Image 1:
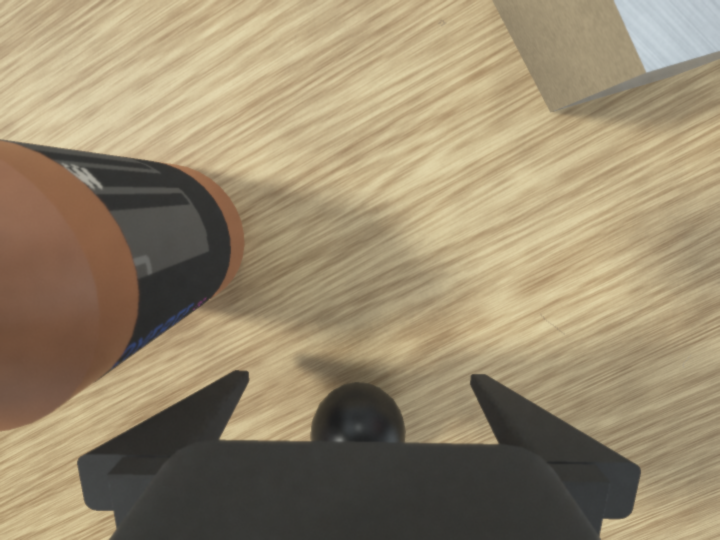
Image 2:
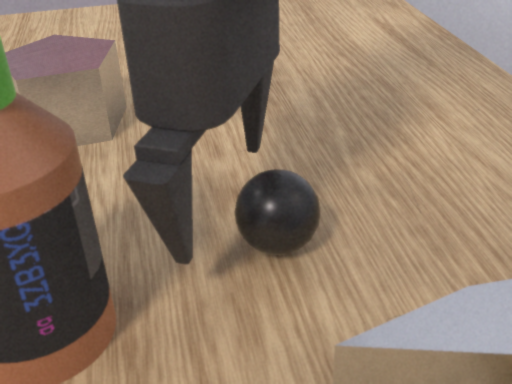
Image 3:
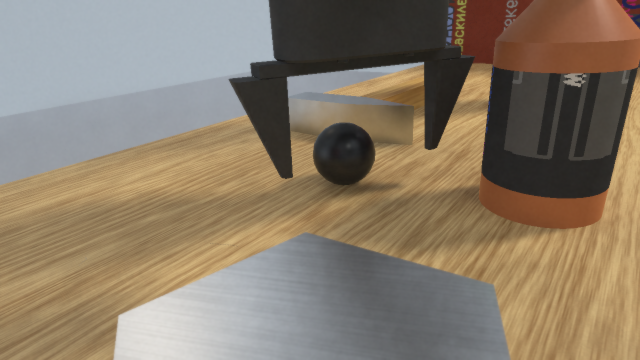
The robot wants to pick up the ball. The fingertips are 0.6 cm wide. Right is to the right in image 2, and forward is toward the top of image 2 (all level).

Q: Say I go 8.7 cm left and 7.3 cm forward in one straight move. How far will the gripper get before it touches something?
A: About 2.4 cm
